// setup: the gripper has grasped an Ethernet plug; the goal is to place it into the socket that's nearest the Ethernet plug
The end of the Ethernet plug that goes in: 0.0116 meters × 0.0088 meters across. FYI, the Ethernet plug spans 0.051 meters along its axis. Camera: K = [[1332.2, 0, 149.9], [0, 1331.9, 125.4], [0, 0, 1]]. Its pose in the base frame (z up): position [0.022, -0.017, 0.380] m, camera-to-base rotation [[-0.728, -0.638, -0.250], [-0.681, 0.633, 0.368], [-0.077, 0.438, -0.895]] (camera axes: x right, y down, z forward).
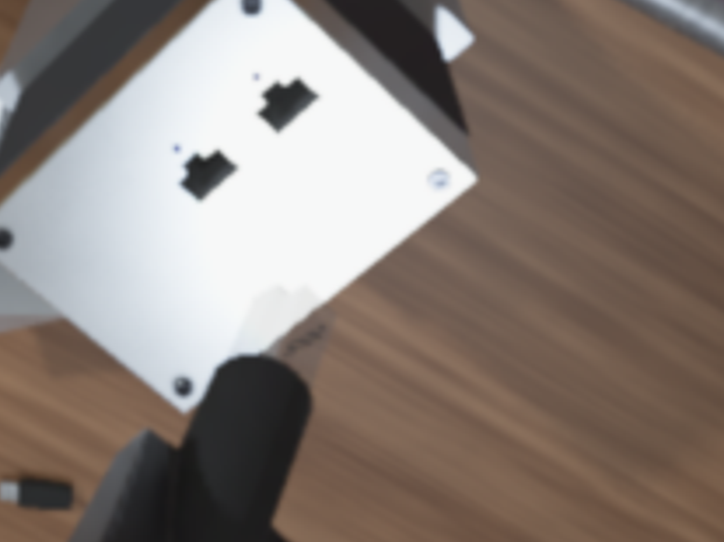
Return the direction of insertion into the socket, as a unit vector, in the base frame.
[0.00, 0.00, -1.00]
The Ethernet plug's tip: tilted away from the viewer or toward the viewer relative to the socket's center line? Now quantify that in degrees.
Toward, 8°
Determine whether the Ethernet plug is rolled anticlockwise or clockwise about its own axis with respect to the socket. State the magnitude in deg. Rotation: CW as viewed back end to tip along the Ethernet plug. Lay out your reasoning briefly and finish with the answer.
Across its tip, its midline runs from (270, 293) to (314, 335)
Matched to the socket, that would run from (270, 293) to (314, 335)
So it's rolled about 0°
Final answer: 0°
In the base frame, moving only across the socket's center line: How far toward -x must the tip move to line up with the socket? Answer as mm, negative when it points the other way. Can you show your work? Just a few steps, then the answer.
Move to the right ≈ 0.4 mm, along [-0.68, -0.74, 0.00]
Move away from the viewer ≈ 2.2 mm, along [-0.74, 0.68, 0.00]
x: 0.4 × -0.68 + 2.2 × -0.74 = -1.9 mm
Final answer: 1.9
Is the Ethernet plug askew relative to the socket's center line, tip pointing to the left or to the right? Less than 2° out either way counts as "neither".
Right
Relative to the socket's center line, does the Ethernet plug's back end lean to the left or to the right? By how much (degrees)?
Left, 17°
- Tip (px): (292, 314)
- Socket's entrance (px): (287, 105)
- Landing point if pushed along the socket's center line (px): (285, 94)
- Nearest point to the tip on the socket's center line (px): (295, 328)
